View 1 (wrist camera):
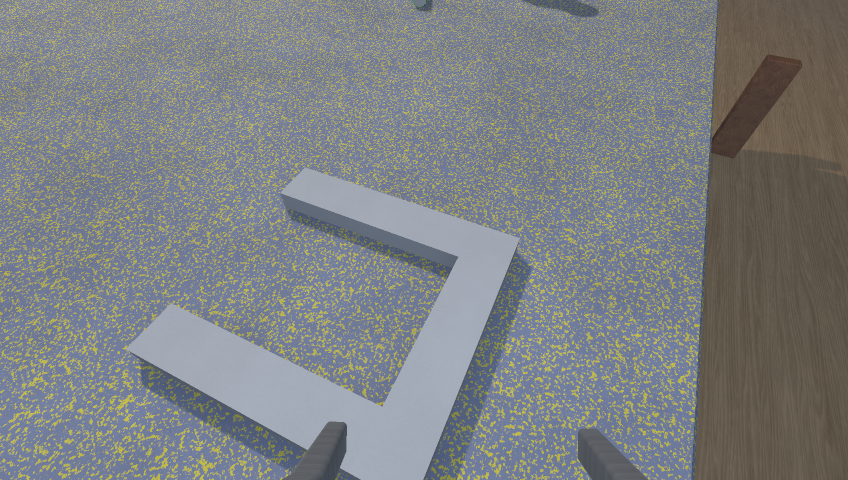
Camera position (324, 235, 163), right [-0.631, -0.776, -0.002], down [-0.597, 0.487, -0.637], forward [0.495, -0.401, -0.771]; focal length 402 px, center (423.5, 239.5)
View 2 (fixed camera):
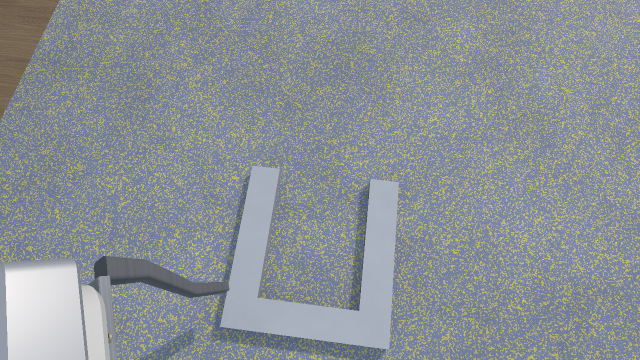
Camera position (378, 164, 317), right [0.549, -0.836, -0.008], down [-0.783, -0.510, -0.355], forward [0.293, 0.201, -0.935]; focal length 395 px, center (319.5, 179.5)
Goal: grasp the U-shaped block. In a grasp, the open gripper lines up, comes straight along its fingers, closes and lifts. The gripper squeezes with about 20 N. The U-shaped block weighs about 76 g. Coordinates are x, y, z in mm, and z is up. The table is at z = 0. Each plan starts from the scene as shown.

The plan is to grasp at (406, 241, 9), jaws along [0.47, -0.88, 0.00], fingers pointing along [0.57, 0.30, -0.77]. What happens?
It's held firmly, and lifts cleanly.

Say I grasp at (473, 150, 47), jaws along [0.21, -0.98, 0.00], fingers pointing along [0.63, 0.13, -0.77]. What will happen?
The fingers miss it, and close on air.

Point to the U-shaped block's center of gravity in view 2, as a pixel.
(313, 266)

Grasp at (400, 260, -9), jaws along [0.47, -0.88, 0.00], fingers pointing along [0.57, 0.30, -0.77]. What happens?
A finger hits the table on the way in.

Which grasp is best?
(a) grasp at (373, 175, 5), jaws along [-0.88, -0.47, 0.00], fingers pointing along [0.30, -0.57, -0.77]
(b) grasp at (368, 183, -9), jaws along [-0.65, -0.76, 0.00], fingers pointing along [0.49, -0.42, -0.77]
(a)

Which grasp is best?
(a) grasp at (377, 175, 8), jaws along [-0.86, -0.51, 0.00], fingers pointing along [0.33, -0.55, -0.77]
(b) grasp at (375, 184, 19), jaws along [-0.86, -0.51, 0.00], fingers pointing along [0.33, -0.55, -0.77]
(a)
